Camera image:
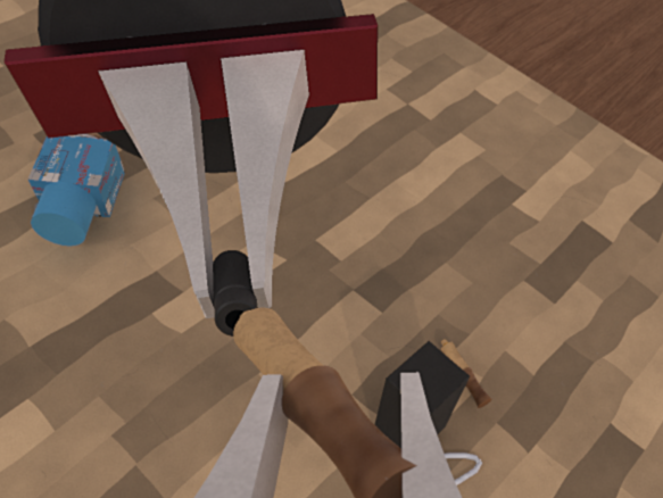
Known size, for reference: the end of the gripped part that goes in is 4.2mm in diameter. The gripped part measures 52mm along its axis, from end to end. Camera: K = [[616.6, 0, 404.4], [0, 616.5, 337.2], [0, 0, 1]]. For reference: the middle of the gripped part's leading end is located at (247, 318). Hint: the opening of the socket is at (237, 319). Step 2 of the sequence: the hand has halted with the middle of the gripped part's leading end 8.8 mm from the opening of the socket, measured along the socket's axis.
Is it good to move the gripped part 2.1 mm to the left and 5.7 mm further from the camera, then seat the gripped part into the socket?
Not yet. Tilt the gripped part's rear end 19 degrees to the left, pivoting on its leading end. Then make that move, and slide it straight in.

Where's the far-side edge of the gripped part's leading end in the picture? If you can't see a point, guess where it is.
(248, 325)

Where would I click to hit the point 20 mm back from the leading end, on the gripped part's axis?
(294, 373)

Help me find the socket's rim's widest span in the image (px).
24 px

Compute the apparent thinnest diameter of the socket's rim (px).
20 px

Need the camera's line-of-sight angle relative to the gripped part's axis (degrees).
36 degrees

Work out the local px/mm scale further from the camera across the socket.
4.2

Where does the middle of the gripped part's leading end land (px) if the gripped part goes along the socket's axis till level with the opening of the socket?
(245, 294)

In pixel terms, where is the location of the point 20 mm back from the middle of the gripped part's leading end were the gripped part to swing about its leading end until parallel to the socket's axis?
(255, 384)
